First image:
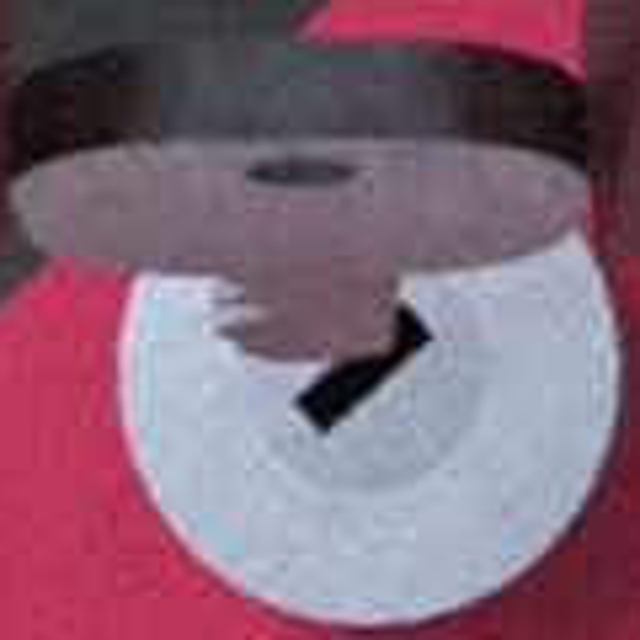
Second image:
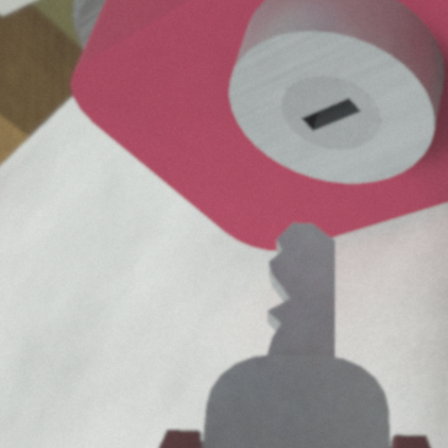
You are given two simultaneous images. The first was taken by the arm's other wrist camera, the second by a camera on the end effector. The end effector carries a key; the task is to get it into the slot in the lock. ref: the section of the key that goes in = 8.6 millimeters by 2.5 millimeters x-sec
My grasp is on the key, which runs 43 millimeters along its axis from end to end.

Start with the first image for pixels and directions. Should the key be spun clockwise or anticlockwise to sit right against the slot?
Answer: anticlockwise
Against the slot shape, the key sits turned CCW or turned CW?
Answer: CW
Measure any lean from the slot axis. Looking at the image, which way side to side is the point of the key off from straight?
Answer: Left
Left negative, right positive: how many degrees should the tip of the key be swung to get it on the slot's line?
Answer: 11°
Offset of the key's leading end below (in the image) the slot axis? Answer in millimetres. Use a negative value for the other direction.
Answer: -1.1
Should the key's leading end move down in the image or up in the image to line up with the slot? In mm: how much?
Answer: down, 1.1 mm
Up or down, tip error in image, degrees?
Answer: Down 9°
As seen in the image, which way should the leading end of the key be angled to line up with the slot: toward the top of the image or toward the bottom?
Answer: top
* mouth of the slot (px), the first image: [363, 368]
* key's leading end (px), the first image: [301, 338]
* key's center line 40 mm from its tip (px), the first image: [299, 112]
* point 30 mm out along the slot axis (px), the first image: [259, 354]
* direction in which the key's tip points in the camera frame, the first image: [-0.01, 0.23, 0.97]
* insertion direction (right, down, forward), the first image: [0.18, 0.08, 0.98]
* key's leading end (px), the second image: [302, 229]
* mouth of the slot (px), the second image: [330, 114]
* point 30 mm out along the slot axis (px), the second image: [285, 288]
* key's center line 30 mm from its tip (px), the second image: [297, 420]
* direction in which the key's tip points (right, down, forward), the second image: [0.00, -0.82, 0.58]
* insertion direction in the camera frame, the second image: [0.20, -0.88, 0.44]
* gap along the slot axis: 21.3 mm
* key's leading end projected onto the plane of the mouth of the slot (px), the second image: [333, 109]
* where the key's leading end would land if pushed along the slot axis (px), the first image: [369, 350]
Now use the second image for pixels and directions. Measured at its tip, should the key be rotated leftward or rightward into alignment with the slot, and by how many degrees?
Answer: Rightward, 9°
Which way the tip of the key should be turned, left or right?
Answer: It should be turned to the right.
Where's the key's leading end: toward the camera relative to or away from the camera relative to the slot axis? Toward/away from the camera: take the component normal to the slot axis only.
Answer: toward
